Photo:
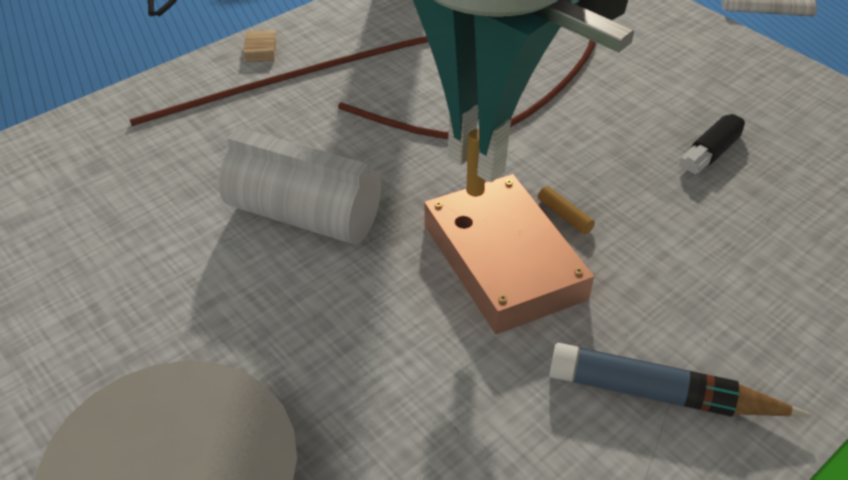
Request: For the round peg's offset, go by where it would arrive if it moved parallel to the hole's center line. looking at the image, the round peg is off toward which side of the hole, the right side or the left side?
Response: the right side
